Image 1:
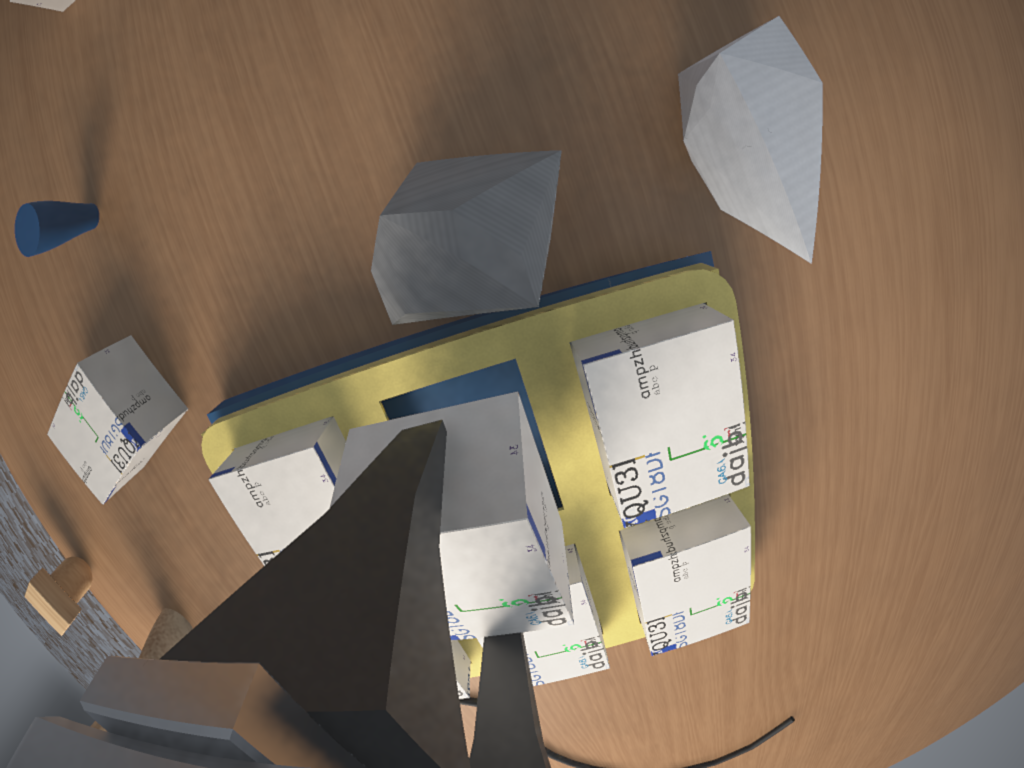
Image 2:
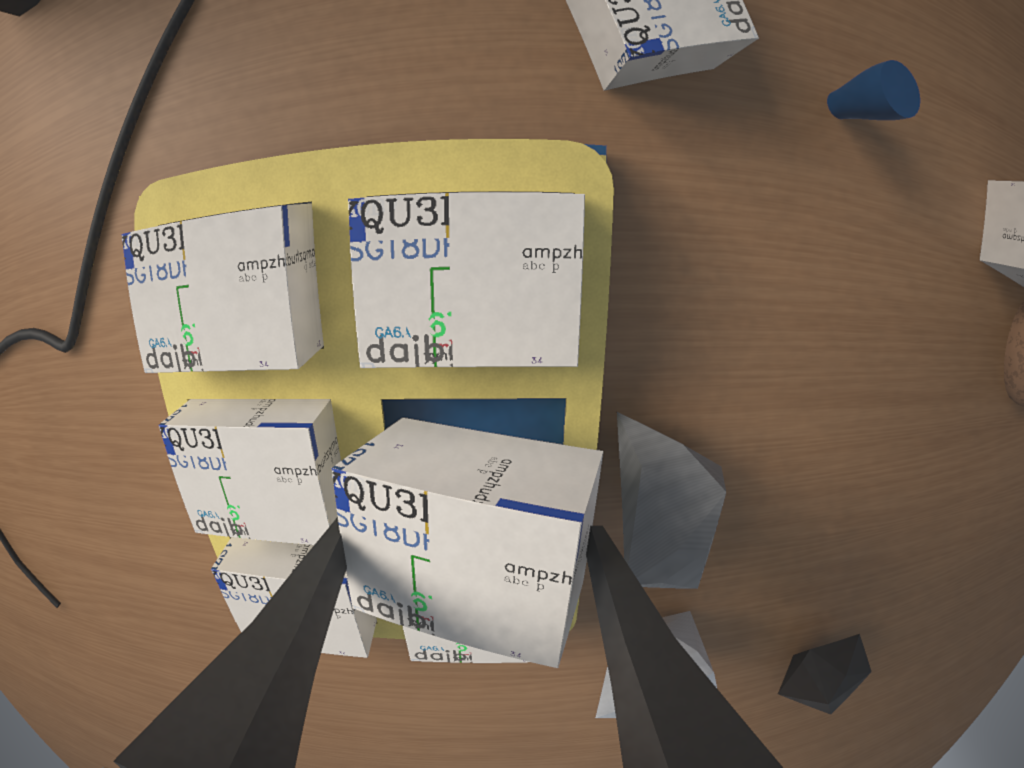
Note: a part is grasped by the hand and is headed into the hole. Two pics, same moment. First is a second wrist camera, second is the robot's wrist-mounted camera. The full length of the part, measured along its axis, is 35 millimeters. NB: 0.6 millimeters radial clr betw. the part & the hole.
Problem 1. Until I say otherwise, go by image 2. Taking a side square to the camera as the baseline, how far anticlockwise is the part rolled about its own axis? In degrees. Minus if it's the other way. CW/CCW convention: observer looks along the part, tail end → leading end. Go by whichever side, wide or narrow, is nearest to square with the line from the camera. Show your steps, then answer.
Across its leading end, its midline runs from [405, 484] to [592, 522]
Square to the camera, that would run from [412, 449] to [577, 556]
So it's rolled about 26° anticlockwise
So: 26
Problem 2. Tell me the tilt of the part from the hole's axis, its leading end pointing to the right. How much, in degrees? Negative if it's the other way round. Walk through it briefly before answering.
Leading end at [494, 503]
30 mm back along its center line: [454, 563]
If it were straight, that would be at [493, 576]
The difference has a component of 40.1 px to the left
At about 4.22 px/mm, that's 40.1 / 4.22 = 9.5 mm
Its tail end leans asin(9.5 / 30) = 18° that way, so its leading end points to the right
So: 18
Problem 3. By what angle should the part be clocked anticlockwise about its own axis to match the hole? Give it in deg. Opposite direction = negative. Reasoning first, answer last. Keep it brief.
Across its leading end, its midline runs from [405, 484] to [592, 522]
Matched to the hole, that would run from [406, 487] to [593, 519]
So it's rolled about 2° clockwise
So: 2
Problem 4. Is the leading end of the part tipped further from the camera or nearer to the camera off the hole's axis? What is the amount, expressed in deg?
4° further
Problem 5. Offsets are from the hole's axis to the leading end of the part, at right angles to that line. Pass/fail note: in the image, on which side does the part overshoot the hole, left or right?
Right
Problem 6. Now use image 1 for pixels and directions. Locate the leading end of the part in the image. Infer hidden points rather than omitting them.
[466, 482]
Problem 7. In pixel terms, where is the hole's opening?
[476, 459]
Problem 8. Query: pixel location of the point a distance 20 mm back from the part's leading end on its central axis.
[465, 543]
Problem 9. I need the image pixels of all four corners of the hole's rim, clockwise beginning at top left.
[378, 401], [515, 358], [564, 509], [444, 540]
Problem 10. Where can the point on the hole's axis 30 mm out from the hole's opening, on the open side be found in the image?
[472, 513]
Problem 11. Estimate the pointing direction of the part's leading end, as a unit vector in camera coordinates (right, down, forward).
[-0.04, -0.66, 0.75]
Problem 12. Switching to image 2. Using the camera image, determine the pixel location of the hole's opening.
[474, 461]
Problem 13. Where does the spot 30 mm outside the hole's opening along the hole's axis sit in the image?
[470, 516]
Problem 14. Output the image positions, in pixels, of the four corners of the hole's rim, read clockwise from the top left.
[380, 398], [567, 397], [559, 514], [395, 514]
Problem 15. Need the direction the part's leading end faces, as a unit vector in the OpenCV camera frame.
[0.28, -0.29, 0.91]
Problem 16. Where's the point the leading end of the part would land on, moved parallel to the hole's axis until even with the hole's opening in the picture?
[494, 461]
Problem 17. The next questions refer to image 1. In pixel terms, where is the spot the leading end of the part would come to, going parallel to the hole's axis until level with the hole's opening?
[470, 442]
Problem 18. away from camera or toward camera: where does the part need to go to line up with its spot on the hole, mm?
away from camera, 6.1 mm
